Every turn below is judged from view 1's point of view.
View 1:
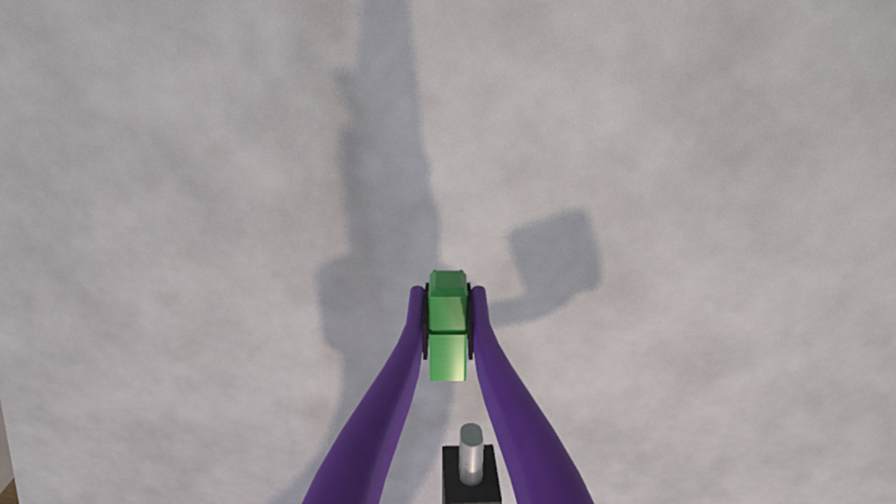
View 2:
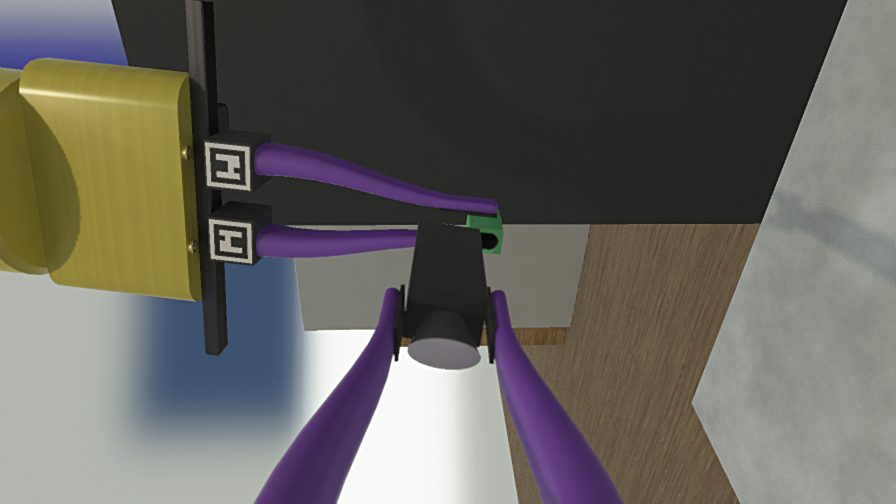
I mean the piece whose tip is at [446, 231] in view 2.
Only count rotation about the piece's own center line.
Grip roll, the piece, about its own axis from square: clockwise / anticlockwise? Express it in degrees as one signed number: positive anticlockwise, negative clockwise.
7.0
